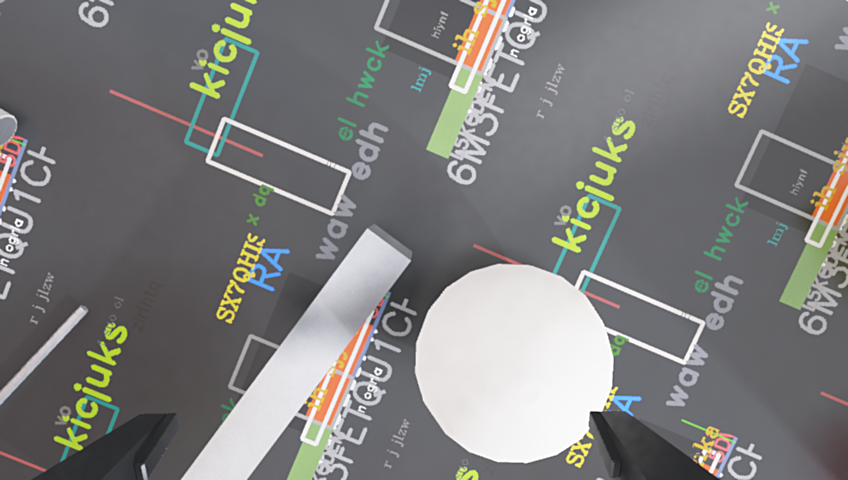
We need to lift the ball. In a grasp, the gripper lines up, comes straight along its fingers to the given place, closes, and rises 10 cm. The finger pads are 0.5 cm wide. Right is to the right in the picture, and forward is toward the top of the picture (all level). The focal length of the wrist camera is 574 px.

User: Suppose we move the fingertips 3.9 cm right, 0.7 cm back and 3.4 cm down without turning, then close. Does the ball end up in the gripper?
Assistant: No.
